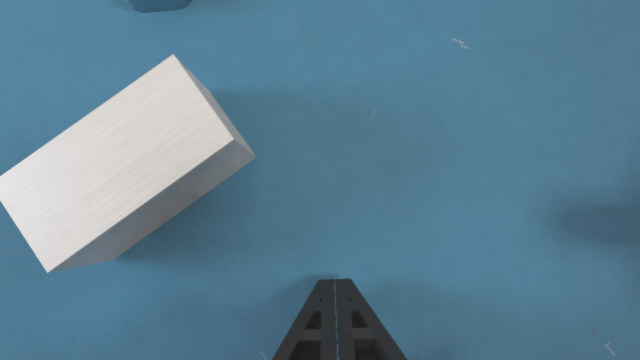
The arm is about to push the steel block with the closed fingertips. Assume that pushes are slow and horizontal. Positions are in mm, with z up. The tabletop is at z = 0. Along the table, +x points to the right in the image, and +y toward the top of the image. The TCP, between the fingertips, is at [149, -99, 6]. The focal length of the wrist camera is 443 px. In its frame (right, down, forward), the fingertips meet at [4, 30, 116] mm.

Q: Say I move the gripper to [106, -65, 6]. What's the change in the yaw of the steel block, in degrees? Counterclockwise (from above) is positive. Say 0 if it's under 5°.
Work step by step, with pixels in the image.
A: The push goes from [335, 293] to [177, 165].
In the image, it goes mostly left.
The center of mass is at [139, 168]. Projected to the push's height, it's at [153, 172].
The push's line passes above the center of mass.
Pushing left, above the center of mass, turns it counterclockwise.
Answer: 18
